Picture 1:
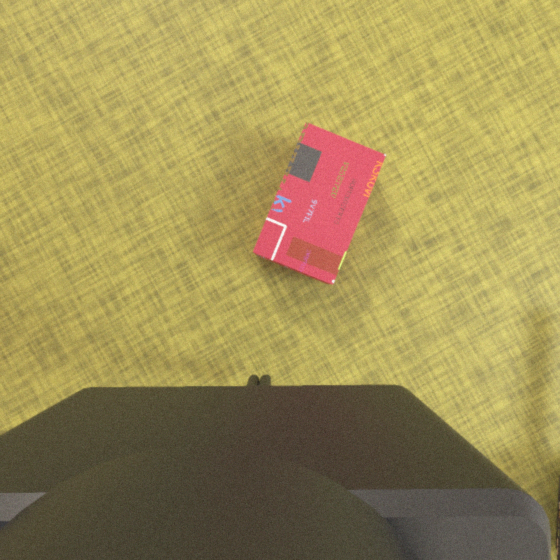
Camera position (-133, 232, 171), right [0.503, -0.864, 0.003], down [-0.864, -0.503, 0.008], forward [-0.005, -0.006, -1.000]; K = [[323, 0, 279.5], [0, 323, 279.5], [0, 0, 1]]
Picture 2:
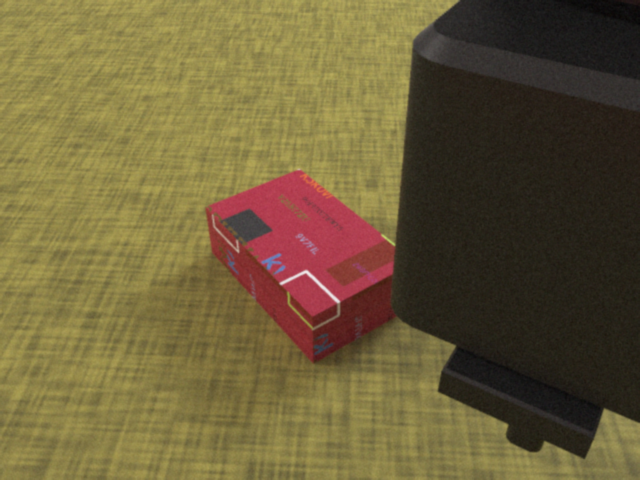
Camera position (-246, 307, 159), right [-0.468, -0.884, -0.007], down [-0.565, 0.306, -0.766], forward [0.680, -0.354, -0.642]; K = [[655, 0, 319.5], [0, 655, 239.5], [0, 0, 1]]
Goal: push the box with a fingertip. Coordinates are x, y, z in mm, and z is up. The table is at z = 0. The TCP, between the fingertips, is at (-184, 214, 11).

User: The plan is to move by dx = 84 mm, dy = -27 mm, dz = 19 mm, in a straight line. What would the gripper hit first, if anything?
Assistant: Nothing
